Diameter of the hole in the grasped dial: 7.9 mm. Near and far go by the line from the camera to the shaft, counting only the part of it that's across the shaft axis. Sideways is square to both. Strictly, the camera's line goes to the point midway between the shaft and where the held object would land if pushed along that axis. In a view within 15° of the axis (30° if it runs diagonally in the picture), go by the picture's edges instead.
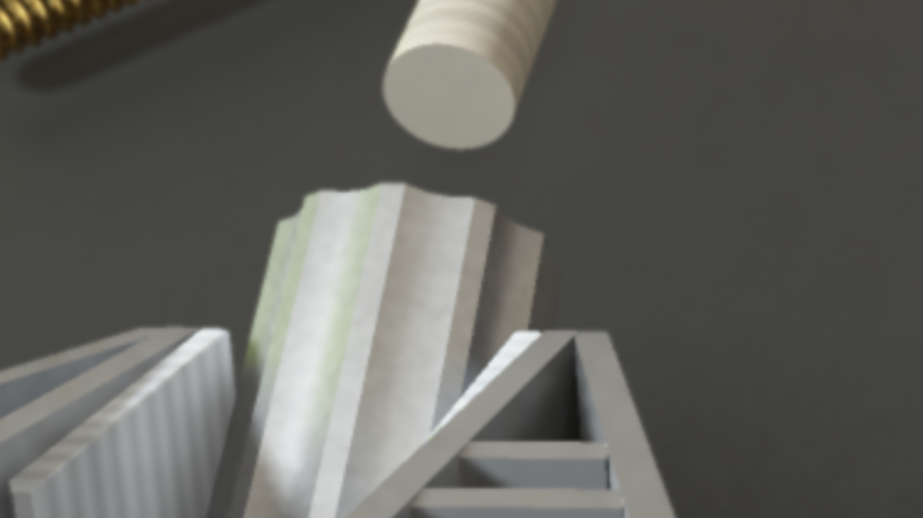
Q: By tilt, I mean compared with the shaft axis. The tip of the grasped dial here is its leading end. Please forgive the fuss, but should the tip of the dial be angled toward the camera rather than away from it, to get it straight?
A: No
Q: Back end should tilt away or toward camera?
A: toward
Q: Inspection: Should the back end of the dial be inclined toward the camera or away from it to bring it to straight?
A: The back end should be inclined 19.6° toward the camera.
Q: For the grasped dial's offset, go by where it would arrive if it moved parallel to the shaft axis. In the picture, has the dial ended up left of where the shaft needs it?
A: No
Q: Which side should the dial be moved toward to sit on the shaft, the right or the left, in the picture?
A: left
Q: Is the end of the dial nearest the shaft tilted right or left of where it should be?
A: left
